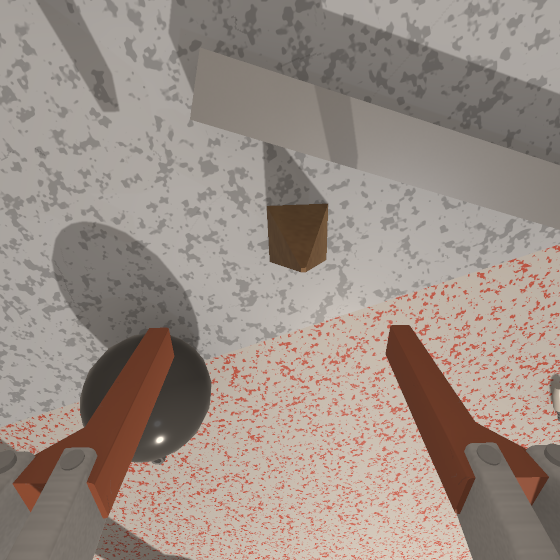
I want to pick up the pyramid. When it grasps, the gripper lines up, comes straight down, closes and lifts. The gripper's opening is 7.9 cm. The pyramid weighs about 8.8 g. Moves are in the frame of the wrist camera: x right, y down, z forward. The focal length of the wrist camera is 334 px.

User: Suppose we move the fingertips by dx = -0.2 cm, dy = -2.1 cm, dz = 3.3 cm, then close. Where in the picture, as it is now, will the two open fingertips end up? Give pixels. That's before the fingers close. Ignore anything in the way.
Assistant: (190, 285) and (360, 283)

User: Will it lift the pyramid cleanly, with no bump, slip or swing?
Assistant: No.

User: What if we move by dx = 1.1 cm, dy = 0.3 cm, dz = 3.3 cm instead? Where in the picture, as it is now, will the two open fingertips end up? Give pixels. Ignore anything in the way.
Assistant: (219, 335) and (389, 334)

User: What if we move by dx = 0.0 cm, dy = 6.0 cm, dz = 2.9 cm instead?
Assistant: (192, 463) and (367, 461)

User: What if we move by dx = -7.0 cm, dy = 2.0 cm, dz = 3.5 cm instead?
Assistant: (46, 370) and (214, 368)

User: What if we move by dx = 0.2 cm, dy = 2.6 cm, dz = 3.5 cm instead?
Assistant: (200, 385) and (368, 383)

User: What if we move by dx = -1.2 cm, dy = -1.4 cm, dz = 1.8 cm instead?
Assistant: (155, 302) and (344, 300)

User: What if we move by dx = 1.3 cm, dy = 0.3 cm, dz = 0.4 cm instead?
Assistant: (208, 349) and (418, 347)

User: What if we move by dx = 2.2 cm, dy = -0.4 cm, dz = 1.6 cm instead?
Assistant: (238, 324) and (428, 322)
